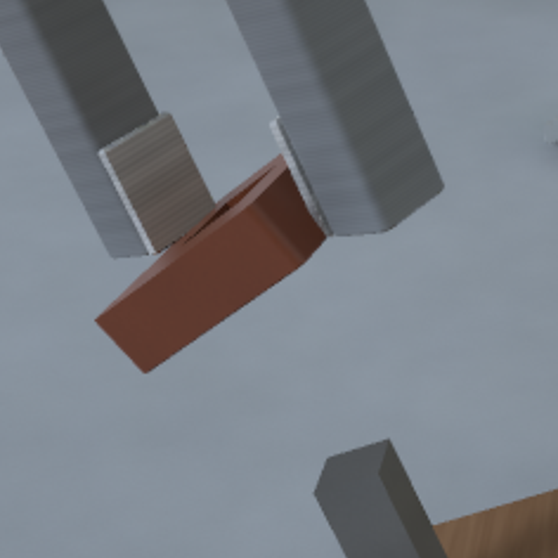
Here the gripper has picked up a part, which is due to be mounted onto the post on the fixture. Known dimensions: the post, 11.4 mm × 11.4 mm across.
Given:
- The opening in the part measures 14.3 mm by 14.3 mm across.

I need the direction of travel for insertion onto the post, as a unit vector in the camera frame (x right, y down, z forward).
[0.35, 0.84, 0.41]
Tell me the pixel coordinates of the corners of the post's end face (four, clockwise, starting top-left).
(327, 457), (389, 438), (378, 474), (313, 493)
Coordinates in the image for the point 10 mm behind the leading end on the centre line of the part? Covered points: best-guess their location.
(238, 210)
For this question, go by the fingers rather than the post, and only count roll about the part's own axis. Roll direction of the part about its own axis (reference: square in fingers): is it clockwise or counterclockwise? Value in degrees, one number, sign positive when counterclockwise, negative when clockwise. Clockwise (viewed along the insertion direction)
+16
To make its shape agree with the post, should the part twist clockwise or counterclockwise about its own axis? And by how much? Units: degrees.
17° counterclockwise
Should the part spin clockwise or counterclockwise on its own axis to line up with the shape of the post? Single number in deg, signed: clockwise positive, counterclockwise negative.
-17
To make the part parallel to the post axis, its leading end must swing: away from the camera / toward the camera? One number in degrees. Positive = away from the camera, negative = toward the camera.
+11
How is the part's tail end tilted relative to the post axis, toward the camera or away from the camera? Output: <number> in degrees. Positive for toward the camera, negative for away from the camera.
-11
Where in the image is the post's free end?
(352, 465)
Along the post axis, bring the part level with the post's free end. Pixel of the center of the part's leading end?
(363, 427)
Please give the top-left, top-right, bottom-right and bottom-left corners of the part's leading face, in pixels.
(261, 251), (414, 141), (303, 265), (140, 378)
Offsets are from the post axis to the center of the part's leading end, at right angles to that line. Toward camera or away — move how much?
11.9 mm toward the camera.
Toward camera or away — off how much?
11.9 mm away from the camera.
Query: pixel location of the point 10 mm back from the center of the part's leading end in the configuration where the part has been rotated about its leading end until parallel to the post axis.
(253, 203)
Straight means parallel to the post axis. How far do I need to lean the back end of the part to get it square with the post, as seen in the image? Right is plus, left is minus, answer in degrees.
15°
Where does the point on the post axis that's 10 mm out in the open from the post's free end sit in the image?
(326, 414)
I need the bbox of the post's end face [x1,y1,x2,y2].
[313, 438, 389, 493]
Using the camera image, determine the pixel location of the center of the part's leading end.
(280, 257)
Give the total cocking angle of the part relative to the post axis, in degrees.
19
